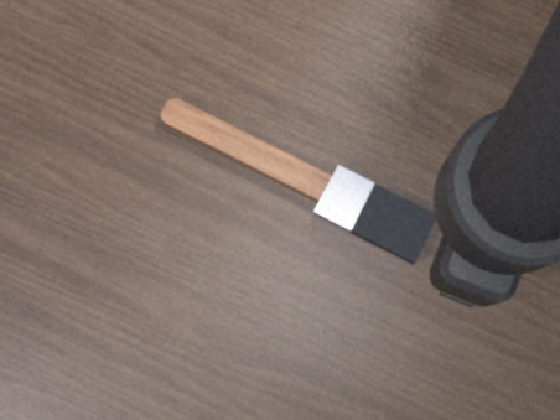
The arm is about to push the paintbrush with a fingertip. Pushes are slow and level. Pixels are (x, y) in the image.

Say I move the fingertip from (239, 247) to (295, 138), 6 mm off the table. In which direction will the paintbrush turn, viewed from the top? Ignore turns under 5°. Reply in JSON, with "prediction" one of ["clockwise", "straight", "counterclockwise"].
{"prediction": "clockwise"}

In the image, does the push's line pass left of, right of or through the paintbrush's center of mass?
Left of it

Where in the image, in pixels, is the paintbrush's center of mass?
(313, 183)

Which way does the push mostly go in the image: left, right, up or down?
up
